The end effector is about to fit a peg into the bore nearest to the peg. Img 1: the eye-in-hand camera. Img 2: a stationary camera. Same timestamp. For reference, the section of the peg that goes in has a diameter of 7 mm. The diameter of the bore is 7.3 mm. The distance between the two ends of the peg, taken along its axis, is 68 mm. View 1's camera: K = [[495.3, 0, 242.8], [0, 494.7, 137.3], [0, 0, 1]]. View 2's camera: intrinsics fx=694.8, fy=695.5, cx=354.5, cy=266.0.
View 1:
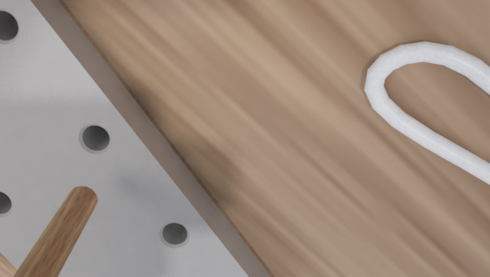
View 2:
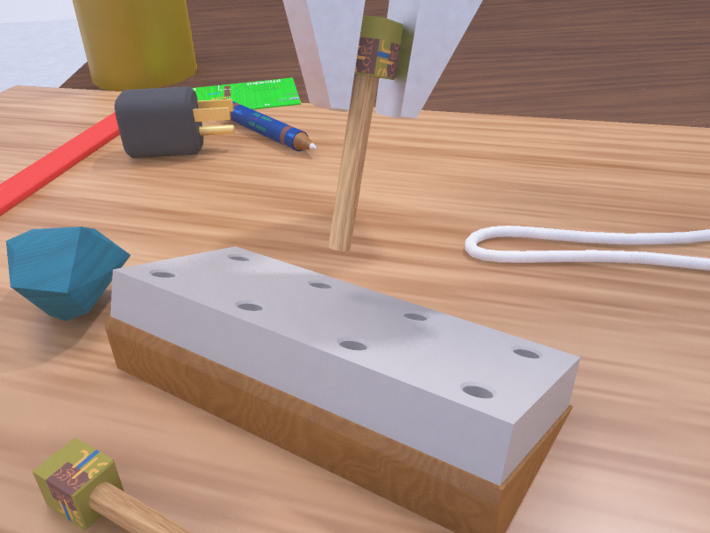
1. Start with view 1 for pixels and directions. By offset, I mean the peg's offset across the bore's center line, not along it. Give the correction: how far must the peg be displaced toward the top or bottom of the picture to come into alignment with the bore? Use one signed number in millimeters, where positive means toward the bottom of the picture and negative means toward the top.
-9.7 mm
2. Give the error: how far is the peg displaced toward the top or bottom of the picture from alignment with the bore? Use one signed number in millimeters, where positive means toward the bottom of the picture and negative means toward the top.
+9.7 mm
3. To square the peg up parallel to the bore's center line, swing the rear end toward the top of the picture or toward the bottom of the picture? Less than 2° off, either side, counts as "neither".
neither
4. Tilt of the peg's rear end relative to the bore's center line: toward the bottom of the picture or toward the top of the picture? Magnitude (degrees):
0°
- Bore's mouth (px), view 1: [95, 139]
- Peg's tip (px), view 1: [83, 198]
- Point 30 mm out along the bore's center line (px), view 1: [54, 192]
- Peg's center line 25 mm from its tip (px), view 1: [46, 259]
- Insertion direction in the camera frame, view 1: [0.01, -0.36, 0.93]
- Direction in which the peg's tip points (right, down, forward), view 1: [-0.01, -0.36, 0.93]
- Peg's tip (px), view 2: [339, 248]
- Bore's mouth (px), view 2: [321, 284]
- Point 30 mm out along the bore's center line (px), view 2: [333, 194]
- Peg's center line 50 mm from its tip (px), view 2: [365, 83]
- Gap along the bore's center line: 15.0 mm
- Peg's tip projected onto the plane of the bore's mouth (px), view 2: [332, 293]
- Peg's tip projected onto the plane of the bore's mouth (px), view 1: [100, 172]
